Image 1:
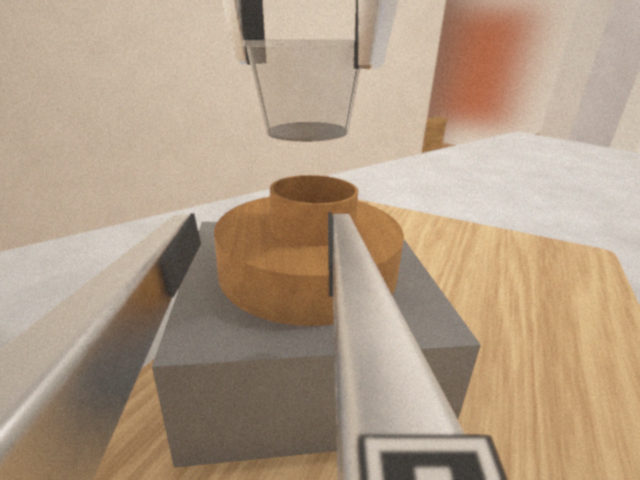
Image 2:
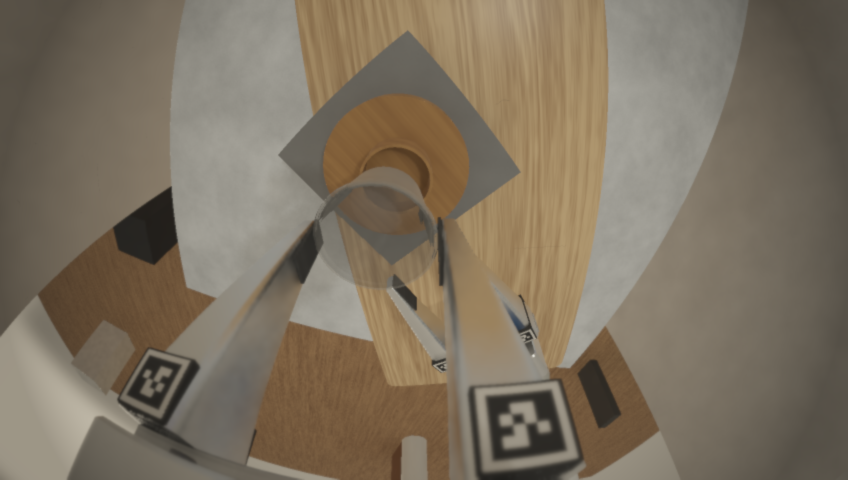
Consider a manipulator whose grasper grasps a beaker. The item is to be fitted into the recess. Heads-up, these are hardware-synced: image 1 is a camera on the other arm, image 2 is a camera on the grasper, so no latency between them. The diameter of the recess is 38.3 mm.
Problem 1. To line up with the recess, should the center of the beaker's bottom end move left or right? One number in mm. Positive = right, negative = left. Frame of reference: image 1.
3.8

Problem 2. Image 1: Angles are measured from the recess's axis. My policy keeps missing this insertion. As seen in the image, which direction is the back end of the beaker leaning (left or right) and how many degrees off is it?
Left, 2 degrees

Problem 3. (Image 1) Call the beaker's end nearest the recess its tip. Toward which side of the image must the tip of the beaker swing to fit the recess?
Left

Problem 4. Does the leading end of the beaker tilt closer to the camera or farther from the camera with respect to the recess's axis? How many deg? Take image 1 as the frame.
1 degree farther
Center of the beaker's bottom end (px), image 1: [307, 131]
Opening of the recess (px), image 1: [314, 188]
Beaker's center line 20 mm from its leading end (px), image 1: [306, 82]
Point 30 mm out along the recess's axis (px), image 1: [316, 121]
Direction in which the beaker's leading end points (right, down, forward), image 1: [0.00, 0.88, 0.47]
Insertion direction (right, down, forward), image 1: [-0.04, 0.89, 0.45]
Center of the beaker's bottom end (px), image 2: [385, 201]
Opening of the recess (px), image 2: [395, 180]
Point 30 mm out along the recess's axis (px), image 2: [391, 201]
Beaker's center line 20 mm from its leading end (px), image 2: [379, 221]
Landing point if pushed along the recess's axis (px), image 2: [389, 183]
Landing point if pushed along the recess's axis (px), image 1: [306, 187]
